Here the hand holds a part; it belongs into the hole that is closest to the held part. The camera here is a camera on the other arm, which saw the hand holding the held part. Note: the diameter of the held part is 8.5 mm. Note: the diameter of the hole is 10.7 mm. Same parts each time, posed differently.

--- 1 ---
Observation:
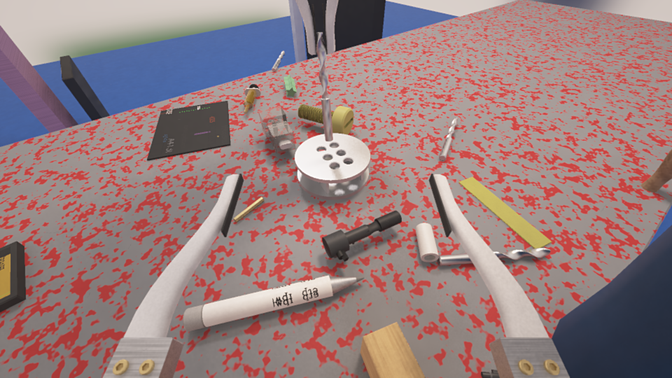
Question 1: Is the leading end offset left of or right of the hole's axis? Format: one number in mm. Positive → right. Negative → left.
2.2

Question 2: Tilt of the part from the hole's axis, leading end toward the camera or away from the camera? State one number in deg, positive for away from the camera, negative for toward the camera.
-11

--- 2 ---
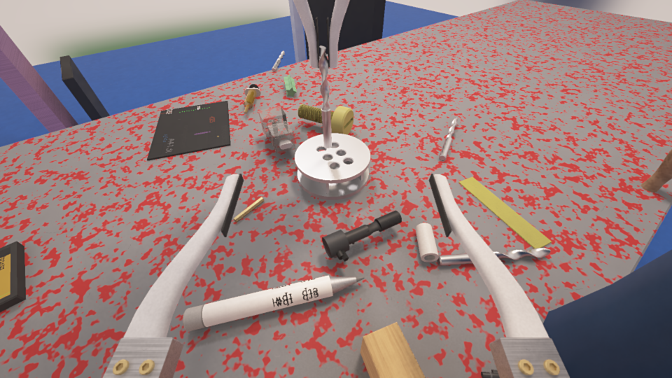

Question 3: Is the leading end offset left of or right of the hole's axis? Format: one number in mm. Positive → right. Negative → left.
0.7

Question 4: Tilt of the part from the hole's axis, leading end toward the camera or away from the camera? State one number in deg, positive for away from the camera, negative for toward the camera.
0
